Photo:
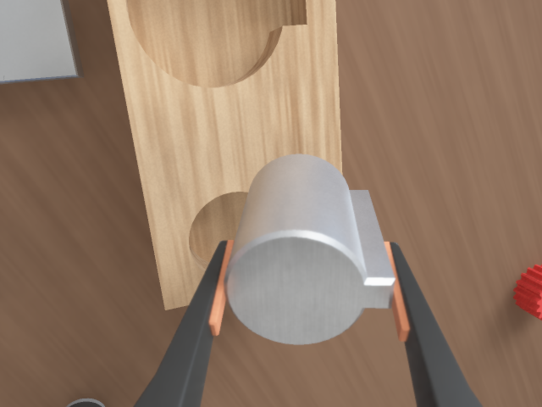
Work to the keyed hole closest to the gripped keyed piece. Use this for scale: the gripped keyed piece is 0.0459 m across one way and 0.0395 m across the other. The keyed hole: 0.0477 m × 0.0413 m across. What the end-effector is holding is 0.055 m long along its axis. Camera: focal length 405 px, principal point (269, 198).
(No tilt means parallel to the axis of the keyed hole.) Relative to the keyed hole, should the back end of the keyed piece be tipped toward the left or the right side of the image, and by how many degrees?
Toward the right side, 20 degrees
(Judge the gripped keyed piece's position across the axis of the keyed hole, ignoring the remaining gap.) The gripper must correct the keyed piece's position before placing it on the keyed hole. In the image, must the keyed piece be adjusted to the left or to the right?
To the left
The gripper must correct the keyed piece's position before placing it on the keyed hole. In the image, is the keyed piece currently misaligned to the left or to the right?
To the right
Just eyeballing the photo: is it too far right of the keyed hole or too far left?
It's too far right.
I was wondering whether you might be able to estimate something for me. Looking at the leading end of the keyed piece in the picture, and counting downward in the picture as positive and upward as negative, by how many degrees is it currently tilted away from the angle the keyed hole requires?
-12°
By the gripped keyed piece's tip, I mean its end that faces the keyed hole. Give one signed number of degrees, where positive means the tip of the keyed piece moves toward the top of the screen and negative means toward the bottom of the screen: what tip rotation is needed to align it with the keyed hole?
-12
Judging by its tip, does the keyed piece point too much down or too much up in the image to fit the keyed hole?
up
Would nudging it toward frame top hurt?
Yes
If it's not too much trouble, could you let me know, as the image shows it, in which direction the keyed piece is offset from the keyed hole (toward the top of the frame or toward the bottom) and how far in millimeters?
Toward the top of the frame, 20 mm
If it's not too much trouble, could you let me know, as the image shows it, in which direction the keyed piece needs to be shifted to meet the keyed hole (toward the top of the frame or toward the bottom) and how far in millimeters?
Toward the bottom of the frame, 20 mm
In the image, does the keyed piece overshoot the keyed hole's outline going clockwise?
Yes.
